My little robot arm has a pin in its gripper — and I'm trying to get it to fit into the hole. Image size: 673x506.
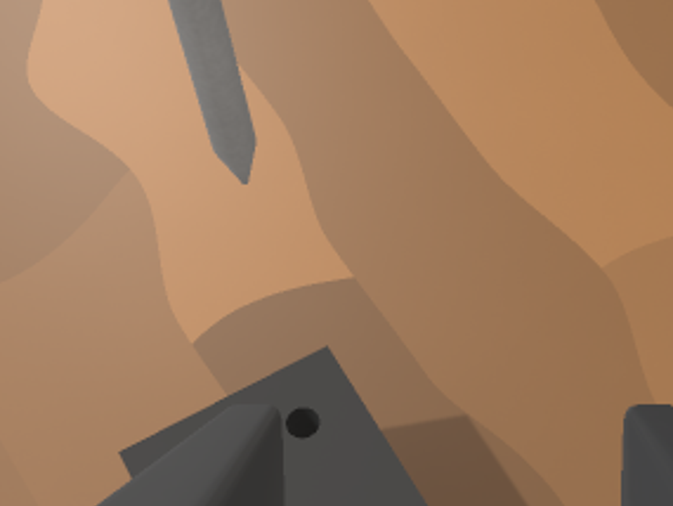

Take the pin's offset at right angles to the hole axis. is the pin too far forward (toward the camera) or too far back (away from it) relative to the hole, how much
too far forward, 2.7 mm

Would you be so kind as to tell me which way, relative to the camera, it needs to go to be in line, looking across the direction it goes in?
Away from the camera

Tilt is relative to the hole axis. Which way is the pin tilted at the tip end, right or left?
Right

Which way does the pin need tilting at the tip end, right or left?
Left

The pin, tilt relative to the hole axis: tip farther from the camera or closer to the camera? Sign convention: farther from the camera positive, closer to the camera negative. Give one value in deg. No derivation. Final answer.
-1

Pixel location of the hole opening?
(302, 422)

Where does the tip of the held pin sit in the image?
(245, 182)

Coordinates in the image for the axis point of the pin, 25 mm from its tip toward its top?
(203, 32)

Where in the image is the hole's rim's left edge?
(286, 426)

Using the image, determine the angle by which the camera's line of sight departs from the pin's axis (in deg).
38°

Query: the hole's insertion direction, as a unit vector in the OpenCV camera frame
[0.01, 0.54, 0.84]

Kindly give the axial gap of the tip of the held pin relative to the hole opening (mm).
67.7 mm

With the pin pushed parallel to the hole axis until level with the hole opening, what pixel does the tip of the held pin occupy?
(303, 438)
